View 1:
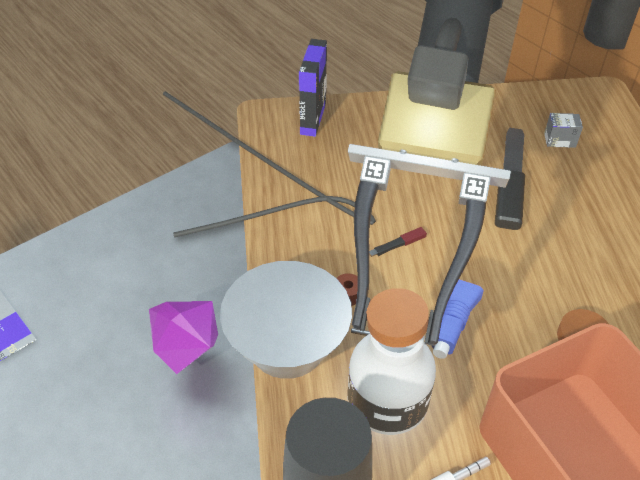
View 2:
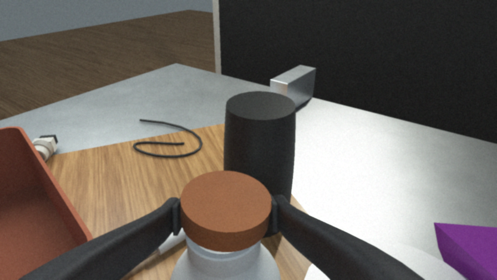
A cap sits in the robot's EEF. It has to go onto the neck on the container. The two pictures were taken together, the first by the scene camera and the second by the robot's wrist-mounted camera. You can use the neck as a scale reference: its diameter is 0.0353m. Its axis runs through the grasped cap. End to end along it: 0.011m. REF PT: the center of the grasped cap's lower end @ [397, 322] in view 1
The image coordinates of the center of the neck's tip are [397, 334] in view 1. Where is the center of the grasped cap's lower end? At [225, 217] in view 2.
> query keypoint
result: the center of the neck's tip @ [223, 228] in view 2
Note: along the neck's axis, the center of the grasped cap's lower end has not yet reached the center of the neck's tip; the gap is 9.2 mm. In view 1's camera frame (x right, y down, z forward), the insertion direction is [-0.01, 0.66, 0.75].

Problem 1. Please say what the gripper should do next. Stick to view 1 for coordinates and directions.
Tilt the cap's tail end 5.5 degrees right, pivoting on its leading end. Shift the cap 0.9 mm right and 2.2 mm to the near side. Then push it straight on.
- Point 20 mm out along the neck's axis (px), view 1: [400, 315]
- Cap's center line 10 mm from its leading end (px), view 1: [397, 313]
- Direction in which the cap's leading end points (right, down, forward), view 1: [0.09, 0.67, 0.74]
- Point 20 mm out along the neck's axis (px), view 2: [222, 195]
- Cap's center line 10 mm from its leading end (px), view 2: [226, 200]
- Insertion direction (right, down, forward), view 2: [-0.01, 0.86, 0.51]
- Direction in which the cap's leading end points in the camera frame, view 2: [-0.10, 0.86, 0.51]
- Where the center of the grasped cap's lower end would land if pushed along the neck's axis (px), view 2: [225, 231]
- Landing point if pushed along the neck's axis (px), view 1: [396, 331]

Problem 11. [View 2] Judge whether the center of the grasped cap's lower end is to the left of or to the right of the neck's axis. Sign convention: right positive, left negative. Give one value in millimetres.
0.9
